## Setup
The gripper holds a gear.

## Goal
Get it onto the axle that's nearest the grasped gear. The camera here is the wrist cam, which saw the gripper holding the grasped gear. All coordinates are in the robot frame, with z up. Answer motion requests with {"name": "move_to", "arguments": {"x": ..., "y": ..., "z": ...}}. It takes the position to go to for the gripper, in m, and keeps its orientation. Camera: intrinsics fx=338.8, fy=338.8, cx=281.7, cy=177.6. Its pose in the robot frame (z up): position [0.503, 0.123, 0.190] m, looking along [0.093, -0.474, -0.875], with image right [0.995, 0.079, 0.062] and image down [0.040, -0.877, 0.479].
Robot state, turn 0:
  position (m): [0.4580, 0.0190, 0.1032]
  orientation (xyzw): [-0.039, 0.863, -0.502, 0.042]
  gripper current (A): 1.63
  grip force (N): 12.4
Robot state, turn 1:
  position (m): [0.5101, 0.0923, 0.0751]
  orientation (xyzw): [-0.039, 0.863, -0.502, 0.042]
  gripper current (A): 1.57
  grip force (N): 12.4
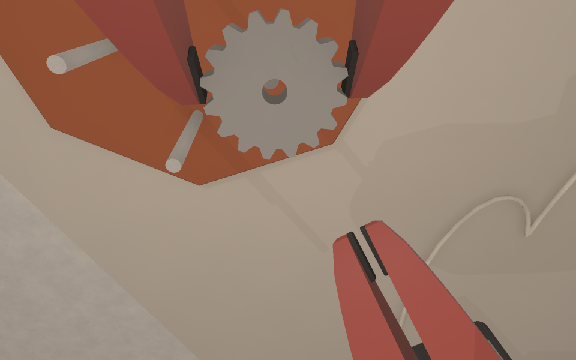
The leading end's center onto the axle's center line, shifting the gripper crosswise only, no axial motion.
{"name": "move_to", "arguments": {"x": 0.5088, "y": 0.0922, "z": 0.0751}}
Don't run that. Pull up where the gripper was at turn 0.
[0.4580, 0.0190, 0.1032]
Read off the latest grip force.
12.4 N
